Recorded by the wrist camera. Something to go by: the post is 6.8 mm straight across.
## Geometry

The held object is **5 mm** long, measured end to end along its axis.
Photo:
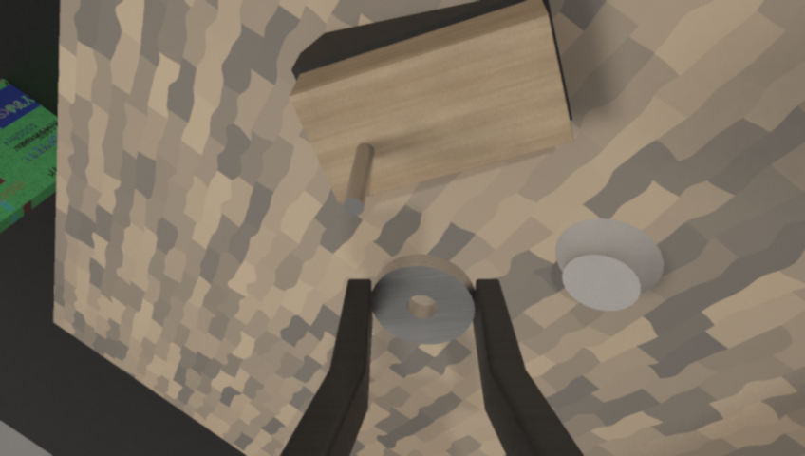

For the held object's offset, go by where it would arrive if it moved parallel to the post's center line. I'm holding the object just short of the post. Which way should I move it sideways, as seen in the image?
Left.

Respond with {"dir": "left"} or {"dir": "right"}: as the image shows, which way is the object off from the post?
{"dir": "right"}

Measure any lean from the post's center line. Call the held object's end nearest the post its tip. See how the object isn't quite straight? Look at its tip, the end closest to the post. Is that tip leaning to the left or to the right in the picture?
Right

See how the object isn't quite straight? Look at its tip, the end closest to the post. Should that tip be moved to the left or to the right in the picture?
Left

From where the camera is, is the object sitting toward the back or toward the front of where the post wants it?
front
